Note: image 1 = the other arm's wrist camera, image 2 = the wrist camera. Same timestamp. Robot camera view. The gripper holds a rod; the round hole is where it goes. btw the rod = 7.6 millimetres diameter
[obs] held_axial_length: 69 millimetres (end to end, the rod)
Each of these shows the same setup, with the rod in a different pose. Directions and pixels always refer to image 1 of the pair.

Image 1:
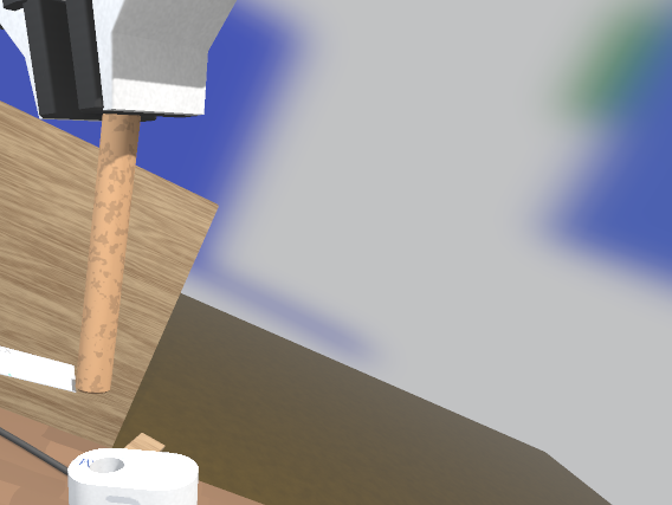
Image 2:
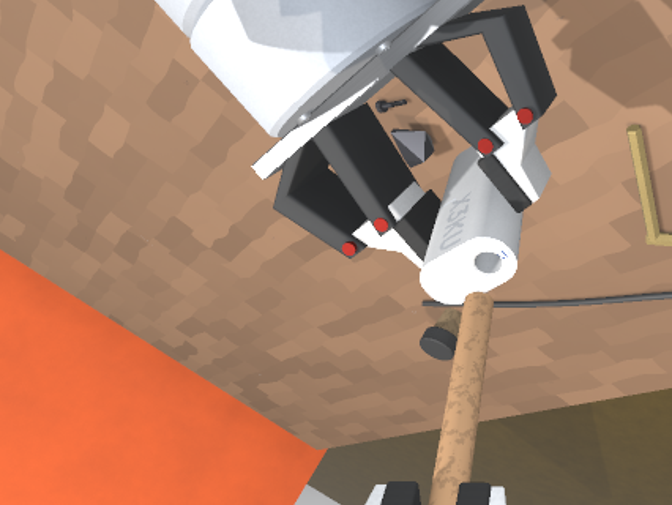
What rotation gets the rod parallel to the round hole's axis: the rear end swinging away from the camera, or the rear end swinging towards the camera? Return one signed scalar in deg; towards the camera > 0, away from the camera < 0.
4
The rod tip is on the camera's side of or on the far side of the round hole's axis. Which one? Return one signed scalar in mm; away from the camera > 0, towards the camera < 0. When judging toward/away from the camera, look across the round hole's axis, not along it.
-2.1
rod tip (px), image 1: (92, 389)
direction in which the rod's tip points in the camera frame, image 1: [-0.14, 0.98, 0.14]

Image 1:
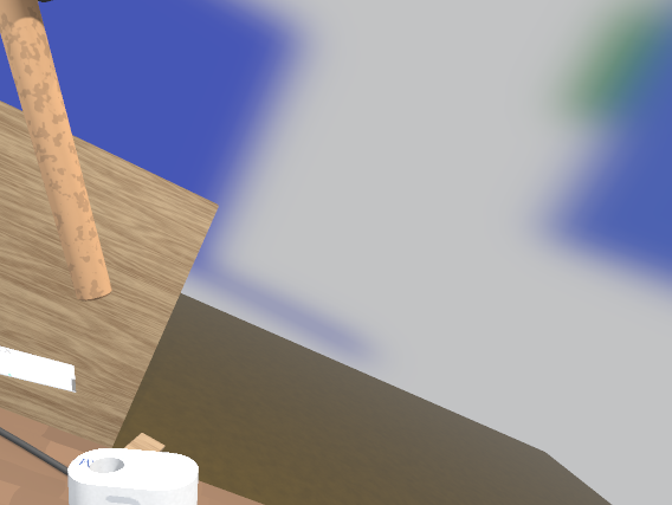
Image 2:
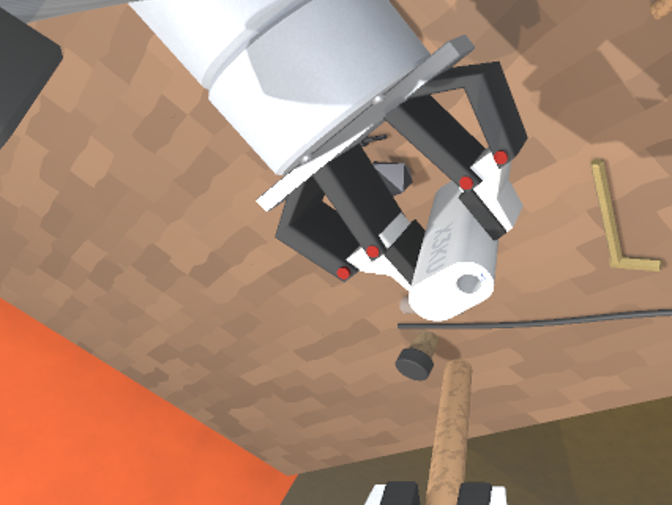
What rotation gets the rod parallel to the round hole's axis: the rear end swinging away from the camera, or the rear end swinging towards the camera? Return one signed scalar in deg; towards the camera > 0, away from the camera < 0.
-6
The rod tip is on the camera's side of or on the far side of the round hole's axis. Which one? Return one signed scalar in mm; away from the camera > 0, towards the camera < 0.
-0.4
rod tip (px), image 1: (95, 295)
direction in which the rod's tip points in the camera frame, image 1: [0.15, 0.91, 0.39]

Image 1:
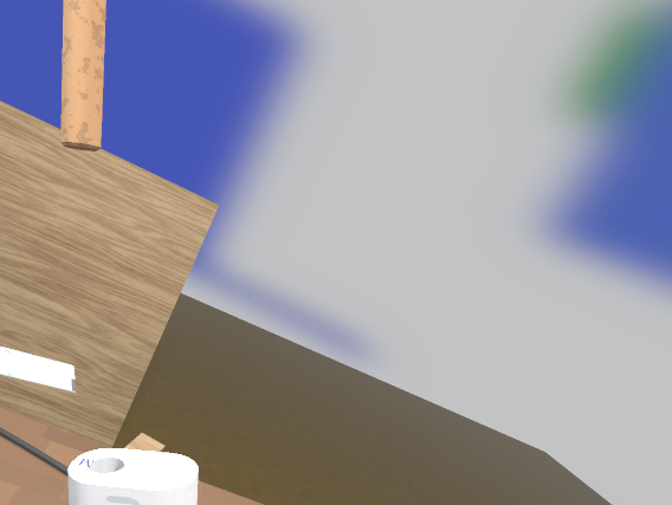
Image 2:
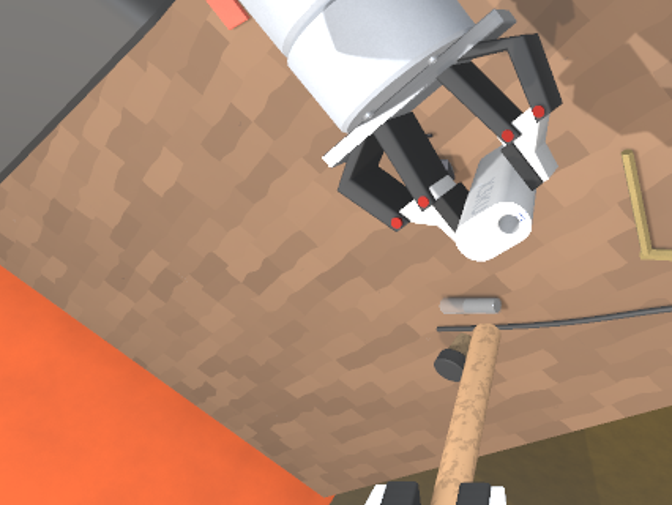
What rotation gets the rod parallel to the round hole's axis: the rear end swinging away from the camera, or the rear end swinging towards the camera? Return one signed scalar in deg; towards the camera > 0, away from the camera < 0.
0
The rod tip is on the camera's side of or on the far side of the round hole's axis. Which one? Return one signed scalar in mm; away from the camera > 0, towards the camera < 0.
-2.4
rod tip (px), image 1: (81, 148)
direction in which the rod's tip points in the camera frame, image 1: [-0.10, 0.97, 0.22]
